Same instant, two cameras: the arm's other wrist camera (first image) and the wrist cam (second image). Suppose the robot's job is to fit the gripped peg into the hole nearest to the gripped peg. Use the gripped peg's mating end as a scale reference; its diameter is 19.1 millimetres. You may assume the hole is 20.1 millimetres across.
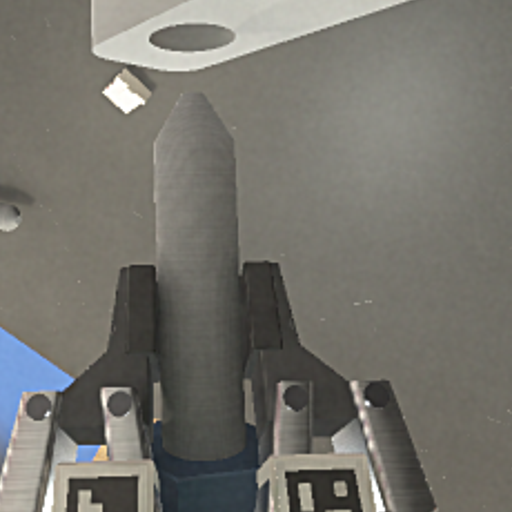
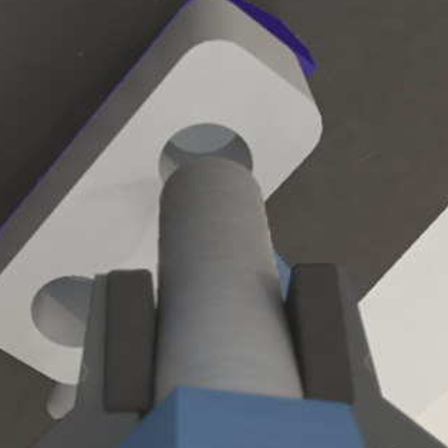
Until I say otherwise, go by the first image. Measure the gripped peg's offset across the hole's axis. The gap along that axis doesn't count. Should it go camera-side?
Yes.

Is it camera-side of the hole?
No.

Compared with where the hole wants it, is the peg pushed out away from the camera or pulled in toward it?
Pushed out
